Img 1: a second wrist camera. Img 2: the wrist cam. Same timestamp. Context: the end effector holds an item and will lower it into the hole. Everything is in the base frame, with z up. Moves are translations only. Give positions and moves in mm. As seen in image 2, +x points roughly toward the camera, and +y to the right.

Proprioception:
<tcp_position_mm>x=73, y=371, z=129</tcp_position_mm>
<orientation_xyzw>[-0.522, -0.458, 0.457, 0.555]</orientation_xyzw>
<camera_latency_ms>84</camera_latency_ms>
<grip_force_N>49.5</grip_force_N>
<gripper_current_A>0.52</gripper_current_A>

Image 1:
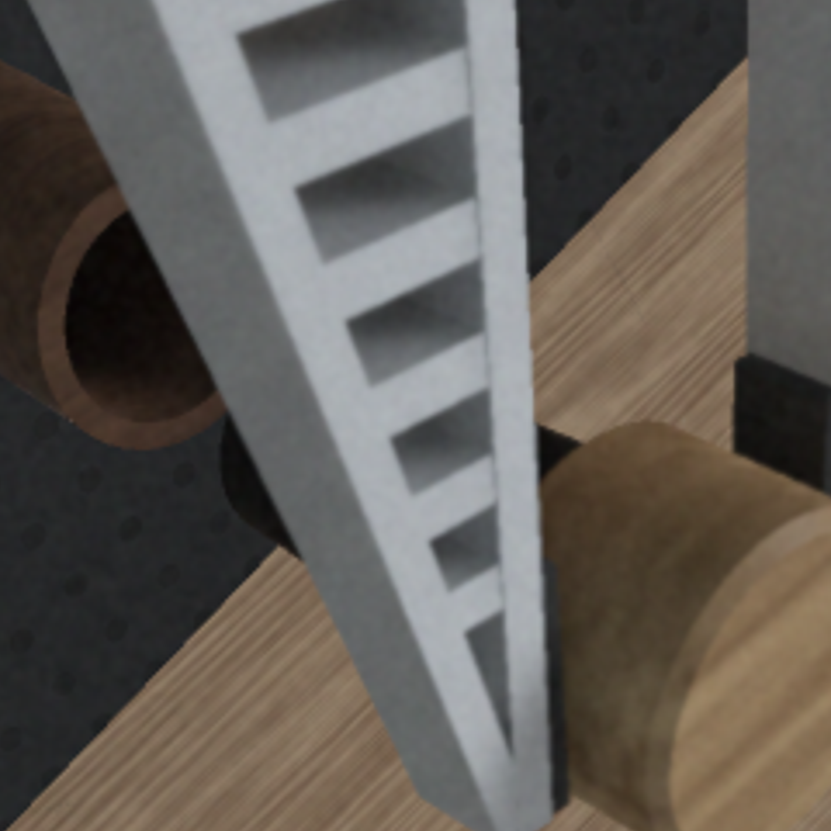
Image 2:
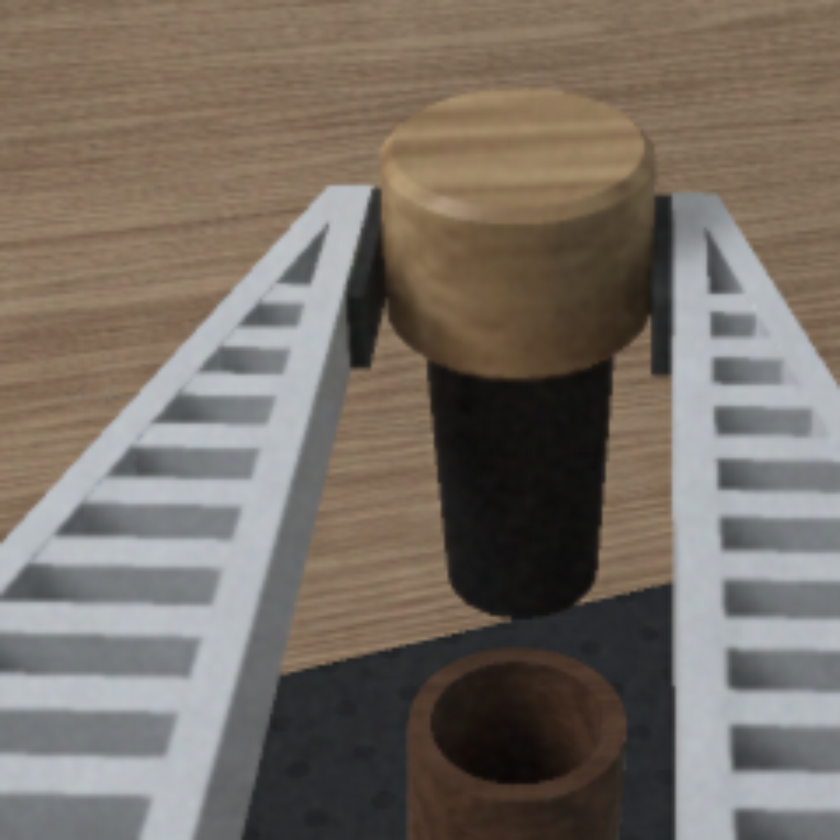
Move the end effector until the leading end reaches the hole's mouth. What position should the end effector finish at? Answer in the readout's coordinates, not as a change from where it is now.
x=77, y=370, z=114
